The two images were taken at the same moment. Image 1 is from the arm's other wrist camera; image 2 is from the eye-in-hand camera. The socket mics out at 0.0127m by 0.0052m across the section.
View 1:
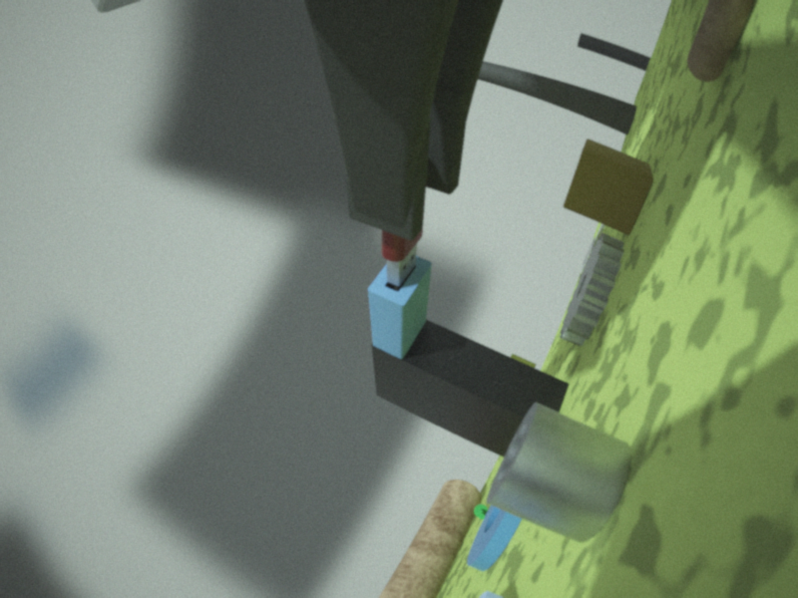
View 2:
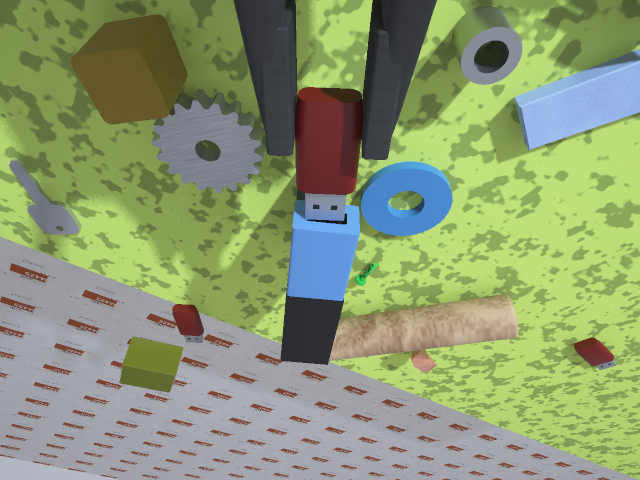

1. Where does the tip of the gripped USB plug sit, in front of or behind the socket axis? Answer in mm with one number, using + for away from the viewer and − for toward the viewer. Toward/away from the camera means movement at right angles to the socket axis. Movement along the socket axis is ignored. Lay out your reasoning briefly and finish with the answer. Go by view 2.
View 2: tip at [324, 215], socket at [326, 217]
View 1: tip at [401, 272], socket at [400, 275]
Let g be the gap along the axis, d the offset away from view 2's camera, and s the offset to the right in view 2
s ≈ -0.7 mm
In view 2 it looks 0.4 mm out along the axis: 0.72 g + 0.69 d = 0.4
In view 1 it looks 1.0 mm out along the axis: 0.64 g - 0.42 d - 0.65 s = 1.0
Solving: g = 0.7 mm, d = -0.2 mm
Final answer: -0.2
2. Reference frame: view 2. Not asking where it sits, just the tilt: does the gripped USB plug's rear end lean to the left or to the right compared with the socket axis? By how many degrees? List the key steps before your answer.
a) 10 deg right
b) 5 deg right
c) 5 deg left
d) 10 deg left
Tip at [324, 215]
30 mm back along its center line: [328, 134]
If it were straight, that would be at [338, 132]
The difference has a component of 9.4 px to the left
At about 3.85 px/mm, that's 9.4 / 3.85 = 2.4 mm
Its rear end leans asin(2.4 / 30) = 5° that way, so its tip points to the right
Final answer: c
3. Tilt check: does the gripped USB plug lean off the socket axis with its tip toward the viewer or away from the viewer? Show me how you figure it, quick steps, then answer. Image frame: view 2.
If it were straight, the gripped USB plug would be seen about 46° from end-on
It's seen about 45° from end-on
Its rear end leans 46 - 45 = 1° toward the viewer, so its tip points away from the viewer
Final answer: away
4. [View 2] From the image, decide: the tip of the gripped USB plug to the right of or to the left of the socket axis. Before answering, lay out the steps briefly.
Tip at [324, 215], socket at [326, 217]
Gap along the axis ≈ 0.7 mm
Pushed straight in, it lands at [324, 216]
Its miss has a component of 2.3 px to the left
Scale that way ≈ 3.21 px/mm
Offset = 2.3 / 3.21 = 0.7 mm
Final answer: left
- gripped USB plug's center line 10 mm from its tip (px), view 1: [402, 249]
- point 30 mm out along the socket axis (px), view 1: [401, 205]
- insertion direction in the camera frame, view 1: [-0.01, 0.59, 0.80]
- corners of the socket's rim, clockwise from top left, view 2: [307, 209], [346, 213], [347, 224], [306, 220]
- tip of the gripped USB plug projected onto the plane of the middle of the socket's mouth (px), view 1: [401, 274]
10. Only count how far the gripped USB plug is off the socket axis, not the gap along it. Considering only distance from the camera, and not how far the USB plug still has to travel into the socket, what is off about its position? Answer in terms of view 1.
It is too far from the camera
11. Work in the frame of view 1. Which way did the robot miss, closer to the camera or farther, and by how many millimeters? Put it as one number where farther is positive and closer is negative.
+0.7 mm
